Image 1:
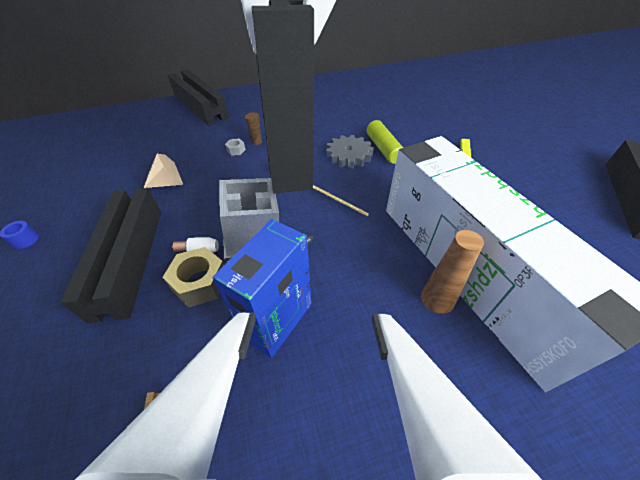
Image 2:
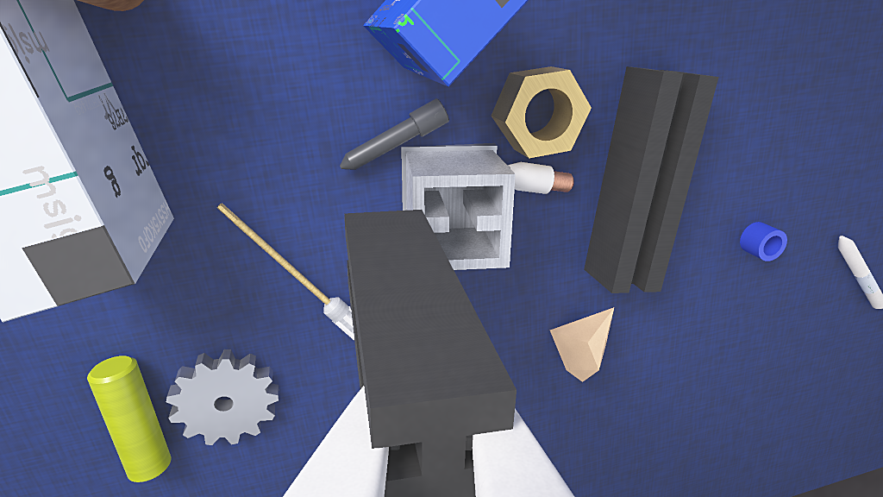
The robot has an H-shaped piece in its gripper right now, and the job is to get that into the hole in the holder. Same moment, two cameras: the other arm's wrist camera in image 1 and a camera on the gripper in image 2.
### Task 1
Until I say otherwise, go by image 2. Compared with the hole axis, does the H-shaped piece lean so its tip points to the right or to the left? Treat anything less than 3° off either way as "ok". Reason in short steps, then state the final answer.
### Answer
Tip at [384, 247]
50 mm back along its center line: [401, 307]
If it were straight, that would be at [387, 306]
The difference has a component of 12.7 px to the right
At about 3.05 px/mm, that's 12.7 / 3.05 = 4.2 mm
Its rear end leans asin(4.2 / 50) = 5° that way, so its tip points to the left
So: Left

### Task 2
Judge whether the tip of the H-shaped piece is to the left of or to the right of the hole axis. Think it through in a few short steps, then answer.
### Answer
Tip at [384, 247], hole at [463, 224]
Gap along the axis ≈ 10.8 mm
Pushed straight in, it lands at [383, 237]
Its miss has a component of 80.1 px to the left
Scale that way ≈ 2.31 px/mm
Offset = 80.1 / 2.31 = 34.7 mm
So: Left

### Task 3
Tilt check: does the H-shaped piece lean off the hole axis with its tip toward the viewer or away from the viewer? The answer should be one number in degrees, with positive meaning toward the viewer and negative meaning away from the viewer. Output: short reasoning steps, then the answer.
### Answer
If it were straight, the H-shaped piece would be seen about 23° from end-on
It's seen about 24° from end-on
Its rear end leans 24 - 23 = 1° away from the viewer, so its tip points toward the viewer
So: 1

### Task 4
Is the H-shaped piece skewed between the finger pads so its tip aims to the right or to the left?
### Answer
Left
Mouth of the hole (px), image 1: [248, 195]
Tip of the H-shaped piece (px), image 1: [290, 179]
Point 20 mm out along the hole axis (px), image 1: [246, 175]
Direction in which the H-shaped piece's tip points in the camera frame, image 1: [-0.02, 0.67, 0.74]
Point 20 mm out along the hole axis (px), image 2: [471, 241]
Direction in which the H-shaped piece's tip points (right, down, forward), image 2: [-0.21, -0.39, 0.90]
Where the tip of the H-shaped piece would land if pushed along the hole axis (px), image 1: [289, 189]
